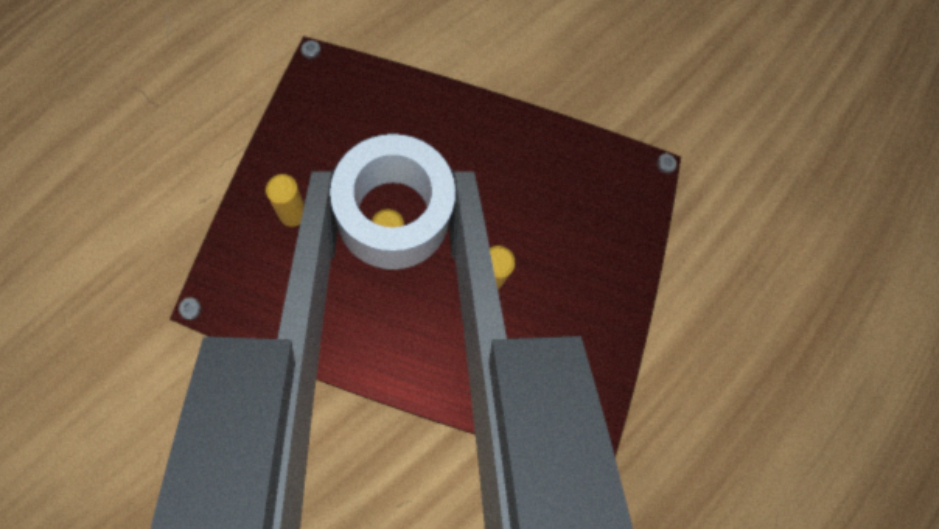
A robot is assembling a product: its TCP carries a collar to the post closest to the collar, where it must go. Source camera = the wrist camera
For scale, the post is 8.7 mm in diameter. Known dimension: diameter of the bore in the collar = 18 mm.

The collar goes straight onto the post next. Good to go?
Yes. It's lined up and straight, so push it straight on.
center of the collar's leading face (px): [393, 215]
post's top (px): [387, 223]
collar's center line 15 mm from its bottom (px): [392, 193]
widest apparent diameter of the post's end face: 25 px
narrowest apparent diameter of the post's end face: 24 px
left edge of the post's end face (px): [374, 223]
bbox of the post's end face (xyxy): [374, 211, 400, 235]
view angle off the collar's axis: 20°
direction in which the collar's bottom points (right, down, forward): [-0.01, 0.35, 0.94]
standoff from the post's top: 7.4 mm
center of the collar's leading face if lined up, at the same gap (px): [387, 213]
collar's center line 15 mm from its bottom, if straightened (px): [392, 193]
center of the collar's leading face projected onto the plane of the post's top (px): [393, 224]
